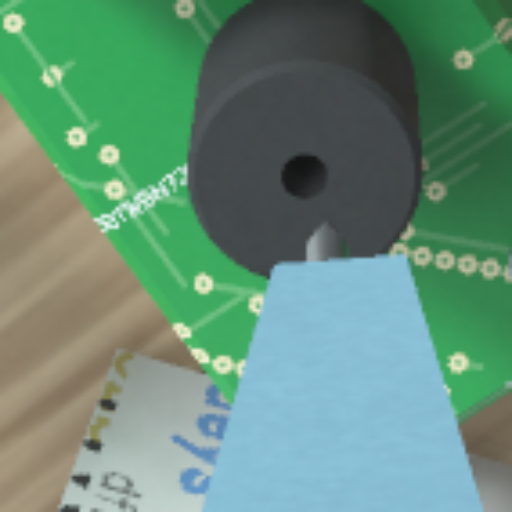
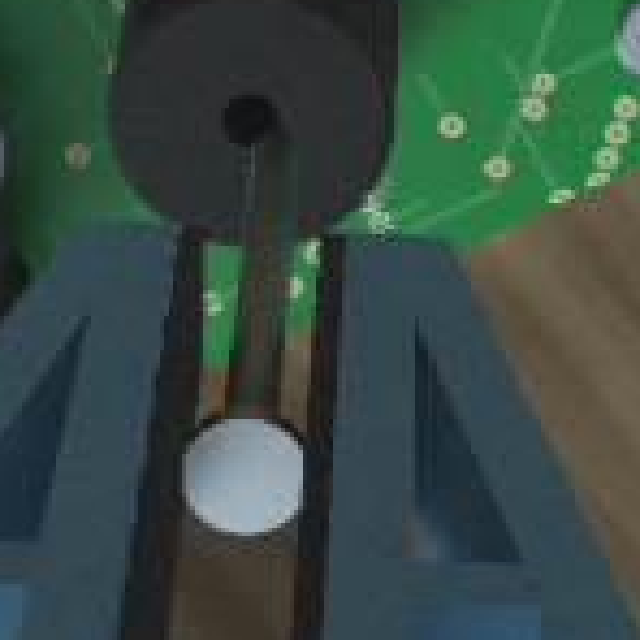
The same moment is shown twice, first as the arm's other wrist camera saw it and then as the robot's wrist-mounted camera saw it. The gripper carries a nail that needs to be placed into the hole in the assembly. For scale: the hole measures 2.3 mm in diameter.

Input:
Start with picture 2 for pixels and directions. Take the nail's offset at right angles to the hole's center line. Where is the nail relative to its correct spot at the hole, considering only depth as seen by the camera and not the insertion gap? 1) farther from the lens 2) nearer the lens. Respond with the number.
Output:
2
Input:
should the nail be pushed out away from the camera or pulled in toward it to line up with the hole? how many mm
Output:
pushed out away from the camera, 1.1 mm
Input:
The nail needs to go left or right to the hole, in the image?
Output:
Left
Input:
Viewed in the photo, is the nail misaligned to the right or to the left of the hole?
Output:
Right
